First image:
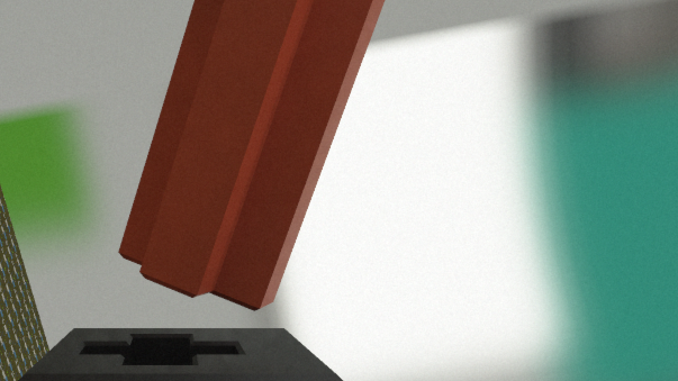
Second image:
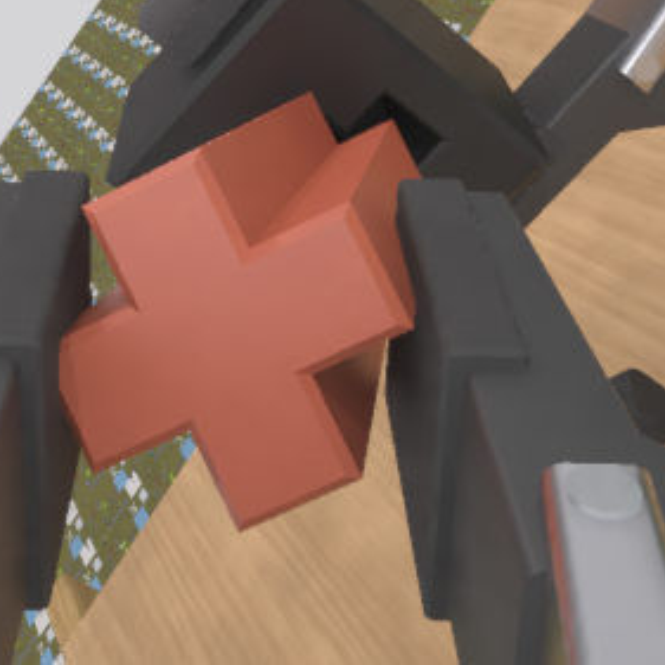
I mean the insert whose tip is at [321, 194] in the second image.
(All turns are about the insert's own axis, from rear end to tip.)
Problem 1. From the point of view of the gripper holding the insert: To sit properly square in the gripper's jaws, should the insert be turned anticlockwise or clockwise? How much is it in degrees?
clockwise, 27.9°
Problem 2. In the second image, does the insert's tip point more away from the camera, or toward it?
away
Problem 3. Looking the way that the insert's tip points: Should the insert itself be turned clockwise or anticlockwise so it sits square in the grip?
clockwise
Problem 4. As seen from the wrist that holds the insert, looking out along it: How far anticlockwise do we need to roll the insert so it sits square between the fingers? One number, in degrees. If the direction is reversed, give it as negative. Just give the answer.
-27.9
